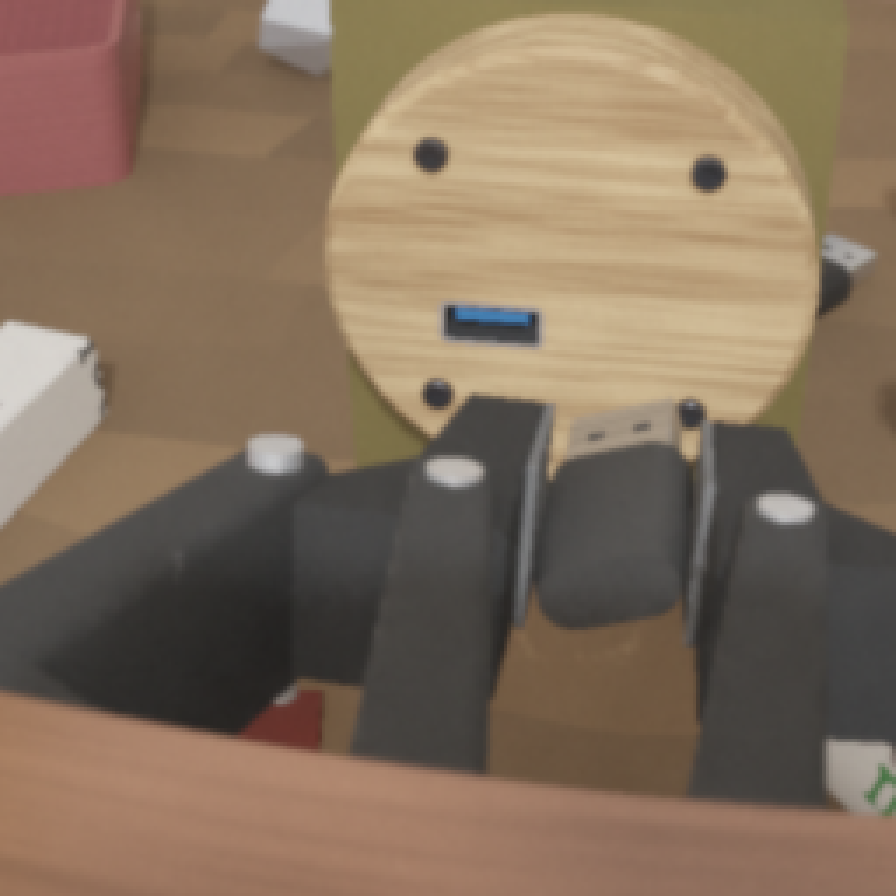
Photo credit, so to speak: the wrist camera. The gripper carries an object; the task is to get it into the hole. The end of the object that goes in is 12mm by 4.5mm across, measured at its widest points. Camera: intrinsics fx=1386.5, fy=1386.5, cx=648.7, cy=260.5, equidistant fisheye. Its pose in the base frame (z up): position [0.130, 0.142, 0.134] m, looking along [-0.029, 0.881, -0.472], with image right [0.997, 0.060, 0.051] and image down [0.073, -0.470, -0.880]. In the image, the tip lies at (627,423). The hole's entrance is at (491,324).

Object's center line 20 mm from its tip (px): (616,520)
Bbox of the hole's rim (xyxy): [443, 304, 539, 345]
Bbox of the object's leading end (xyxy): [571, 395, 683, 450]
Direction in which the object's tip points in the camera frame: [0.04, -0.39, 0.92]
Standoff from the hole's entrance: 25 mm
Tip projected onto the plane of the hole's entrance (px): (641,314)

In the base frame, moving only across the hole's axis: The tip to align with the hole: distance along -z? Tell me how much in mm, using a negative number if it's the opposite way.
3

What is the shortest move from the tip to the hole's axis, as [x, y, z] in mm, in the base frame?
[-19.6, 0.0, -3.3]

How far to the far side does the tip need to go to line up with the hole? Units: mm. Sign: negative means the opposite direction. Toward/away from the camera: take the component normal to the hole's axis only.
6

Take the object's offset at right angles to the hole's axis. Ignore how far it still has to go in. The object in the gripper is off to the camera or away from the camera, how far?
To the camera, 6 mm.

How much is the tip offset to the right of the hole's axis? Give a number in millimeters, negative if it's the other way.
19

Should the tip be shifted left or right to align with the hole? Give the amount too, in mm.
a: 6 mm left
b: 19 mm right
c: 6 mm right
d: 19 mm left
d

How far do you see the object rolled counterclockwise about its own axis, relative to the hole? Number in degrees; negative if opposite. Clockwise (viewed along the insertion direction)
18

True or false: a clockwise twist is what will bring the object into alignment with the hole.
True

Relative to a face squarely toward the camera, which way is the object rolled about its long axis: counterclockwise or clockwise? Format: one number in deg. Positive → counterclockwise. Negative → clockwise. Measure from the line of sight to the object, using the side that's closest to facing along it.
21

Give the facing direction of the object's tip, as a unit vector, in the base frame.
[-0.01, 1.00, -0.09]

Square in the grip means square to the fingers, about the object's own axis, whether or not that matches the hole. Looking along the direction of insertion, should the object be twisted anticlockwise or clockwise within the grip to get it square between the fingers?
clockwise

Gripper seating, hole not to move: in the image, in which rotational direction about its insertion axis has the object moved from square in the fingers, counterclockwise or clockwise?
Counterclockwise

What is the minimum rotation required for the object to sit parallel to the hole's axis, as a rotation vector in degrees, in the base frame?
[5, 0, -1]
